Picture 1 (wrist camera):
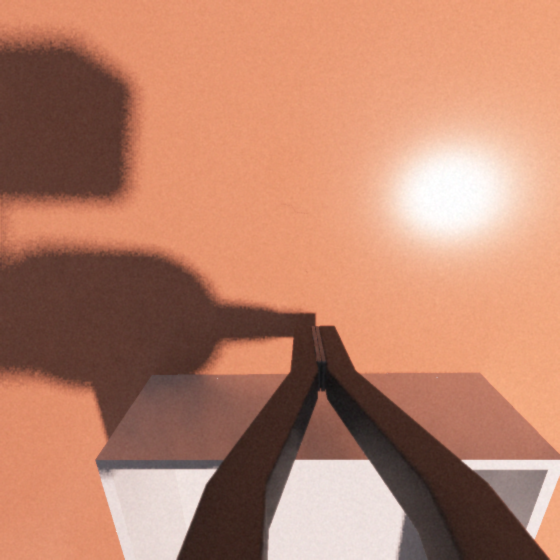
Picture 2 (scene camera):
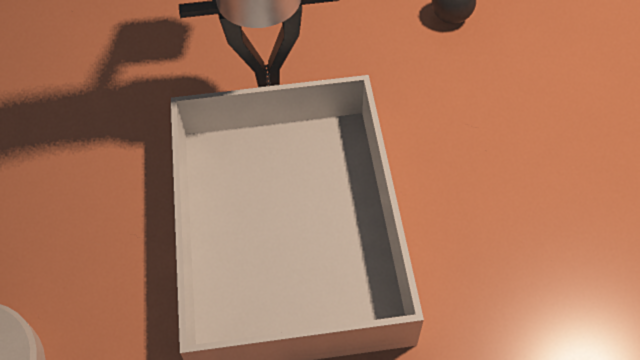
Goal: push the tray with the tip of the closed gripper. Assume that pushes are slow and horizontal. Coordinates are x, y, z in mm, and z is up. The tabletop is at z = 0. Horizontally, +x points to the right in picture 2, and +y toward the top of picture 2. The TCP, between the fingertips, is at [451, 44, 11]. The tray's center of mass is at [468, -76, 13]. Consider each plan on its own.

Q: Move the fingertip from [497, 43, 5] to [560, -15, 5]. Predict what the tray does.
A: It slides, and turns clockwise by about 25° (seen from above).

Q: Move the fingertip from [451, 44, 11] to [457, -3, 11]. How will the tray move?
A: It slides along with almost no turn.

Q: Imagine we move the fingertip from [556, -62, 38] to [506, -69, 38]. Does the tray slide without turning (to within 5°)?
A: Yes

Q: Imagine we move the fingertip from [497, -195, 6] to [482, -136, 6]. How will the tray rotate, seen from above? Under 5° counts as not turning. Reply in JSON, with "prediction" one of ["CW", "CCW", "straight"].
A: {"prediction": "straight"}

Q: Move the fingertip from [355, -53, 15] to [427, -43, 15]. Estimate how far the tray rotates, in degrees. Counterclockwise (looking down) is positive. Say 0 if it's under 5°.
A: -13

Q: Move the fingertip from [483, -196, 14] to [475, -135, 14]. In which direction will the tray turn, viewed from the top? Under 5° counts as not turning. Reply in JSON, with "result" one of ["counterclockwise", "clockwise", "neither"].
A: {"result": "neither"}

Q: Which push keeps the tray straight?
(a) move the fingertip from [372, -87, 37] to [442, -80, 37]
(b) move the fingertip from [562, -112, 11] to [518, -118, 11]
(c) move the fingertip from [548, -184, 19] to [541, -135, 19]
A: (a)

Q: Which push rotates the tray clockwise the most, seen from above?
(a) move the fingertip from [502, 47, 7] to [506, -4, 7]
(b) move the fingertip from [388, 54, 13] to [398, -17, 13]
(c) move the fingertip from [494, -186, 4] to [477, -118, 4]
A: (a)

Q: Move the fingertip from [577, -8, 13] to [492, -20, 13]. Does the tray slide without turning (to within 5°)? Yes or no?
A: No

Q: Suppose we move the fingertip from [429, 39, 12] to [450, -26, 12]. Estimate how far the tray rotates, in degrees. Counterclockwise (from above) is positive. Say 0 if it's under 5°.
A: 0
